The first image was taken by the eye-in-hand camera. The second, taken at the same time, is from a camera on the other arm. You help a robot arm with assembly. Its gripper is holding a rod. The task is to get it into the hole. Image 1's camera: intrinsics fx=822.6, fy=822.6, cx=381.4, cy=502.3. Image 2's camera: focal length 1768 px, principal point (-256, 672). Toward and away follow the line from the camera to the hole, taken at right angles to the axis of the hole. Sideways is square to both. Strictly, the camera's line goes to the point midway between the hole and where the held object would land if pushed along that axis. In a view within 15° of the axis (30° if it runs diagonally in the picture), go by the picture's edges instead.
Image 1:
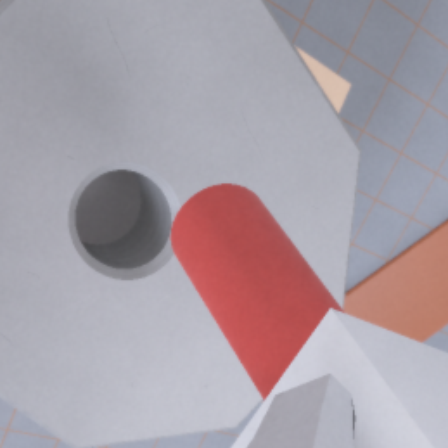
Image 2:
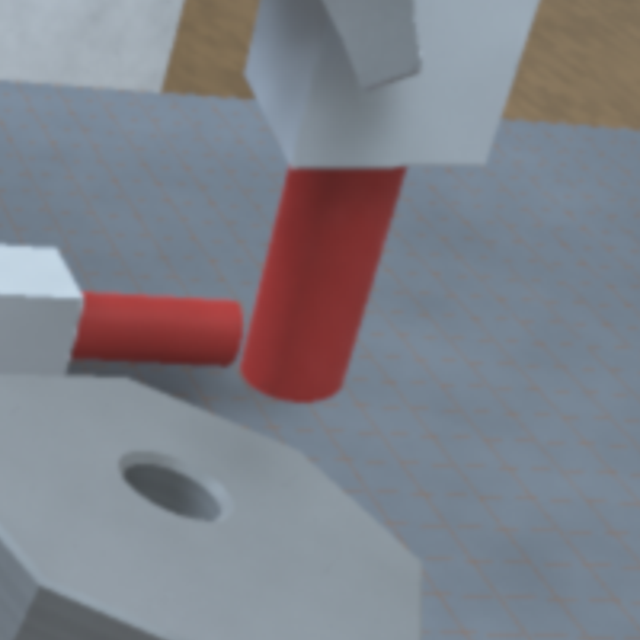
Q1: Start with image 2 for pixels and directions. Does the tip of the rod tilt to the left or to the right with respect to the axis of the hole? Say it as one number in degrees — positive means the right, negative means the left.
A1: 11

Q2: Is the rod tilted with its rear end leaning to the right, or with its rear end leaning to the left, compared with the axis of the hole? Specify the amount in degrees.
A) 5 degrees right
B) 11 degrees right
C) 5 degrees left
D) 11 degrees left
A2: D

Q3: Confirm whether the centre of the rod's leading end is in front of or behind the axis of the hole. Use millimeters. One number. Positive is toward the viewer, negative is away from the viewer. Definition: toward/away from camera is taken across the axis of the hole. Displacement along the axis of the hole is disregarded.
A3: 0.2

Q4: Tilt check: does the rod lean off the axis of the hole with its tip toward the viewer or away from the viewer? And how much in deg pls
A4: 14 degrees away

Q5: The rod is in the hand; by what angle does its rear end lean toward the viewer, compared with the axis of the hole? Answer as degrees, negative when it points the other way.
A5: 14

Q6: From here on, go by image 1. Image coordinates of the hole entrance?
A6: (127, 223)

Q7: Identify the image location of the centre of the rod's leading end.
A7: (220, 231)

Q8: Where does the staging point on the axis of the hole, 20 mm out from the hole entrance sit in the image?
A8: (169, 255)

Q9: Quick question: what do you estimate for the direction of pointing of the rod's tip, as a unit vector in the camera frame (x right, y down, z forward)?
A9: [-0.48, -0.72, 0.50]

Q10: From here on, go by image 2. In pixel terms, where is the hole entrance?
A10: (175, 485)

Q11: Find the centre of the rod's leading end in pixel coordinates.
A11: (291, 372)

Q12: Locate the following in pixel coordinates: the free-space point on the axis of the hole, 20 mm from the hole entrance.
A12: (230, 377)

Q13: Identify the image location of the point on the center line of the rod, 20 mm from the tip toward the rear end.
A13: (323, 256)

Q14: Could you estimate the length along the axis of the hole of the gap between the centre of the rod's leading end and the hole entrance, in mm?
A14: 24.7

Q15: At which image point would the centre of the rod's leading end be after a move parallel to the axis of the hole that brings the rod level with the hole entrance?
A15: (220, 506)

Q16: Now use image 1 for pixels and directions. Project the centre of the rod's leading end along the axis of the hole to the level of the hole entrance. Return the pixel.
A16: (162, 194)
